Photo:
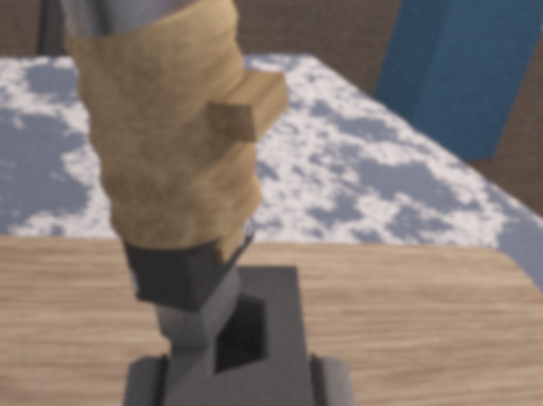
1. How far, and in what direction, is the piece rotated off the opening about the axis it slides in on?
26 degrees clockwise

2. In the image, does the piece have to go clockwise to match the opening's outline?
No.

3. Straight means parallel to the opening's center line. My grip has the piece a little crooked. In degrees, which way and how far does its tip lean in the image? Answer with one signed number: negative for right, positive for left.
-8°

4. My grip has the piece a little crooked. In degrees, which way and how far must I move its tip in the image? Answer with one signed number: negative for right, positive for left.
8°

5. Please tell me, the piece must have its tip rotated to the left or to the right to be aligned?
To the left.

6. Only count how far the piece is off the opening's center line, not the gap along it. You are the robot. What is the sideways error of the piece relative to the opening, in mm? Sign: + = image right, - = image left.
-5.2 mm
